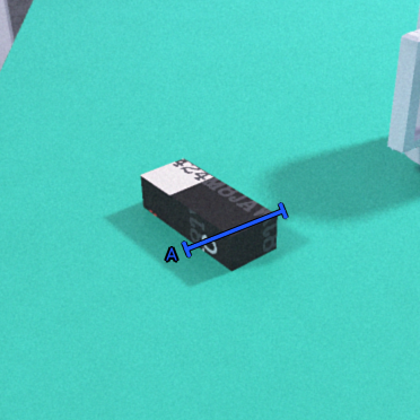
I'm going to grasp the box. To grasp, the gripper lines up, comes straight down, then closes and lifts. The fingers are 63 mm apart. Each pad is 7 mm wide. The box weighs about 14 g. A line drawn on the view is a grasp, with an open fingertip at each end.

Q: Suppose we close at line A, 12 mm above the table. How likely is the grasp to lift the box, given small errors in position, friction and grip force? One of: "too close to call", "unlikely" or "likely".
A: likely
